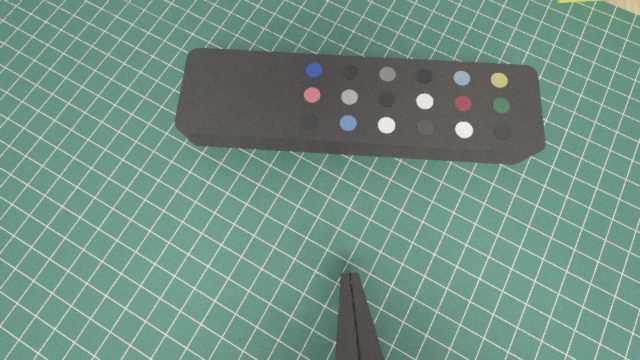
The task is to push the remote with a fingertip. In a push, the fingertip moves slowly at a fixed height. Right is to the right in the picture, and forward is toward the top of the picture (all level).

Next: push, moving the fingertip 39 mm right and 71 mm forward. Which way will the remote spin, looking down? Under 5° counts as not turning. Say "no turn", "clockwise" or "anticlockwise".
anticlockwise

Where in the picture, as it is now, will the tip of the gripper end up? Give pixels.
[431, 118]

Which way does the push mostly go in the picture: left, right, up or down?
up

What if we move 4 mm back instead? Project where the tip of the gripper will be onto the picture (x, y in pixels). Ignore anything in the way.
[349, 295]

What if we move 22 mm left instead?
[293, 283]
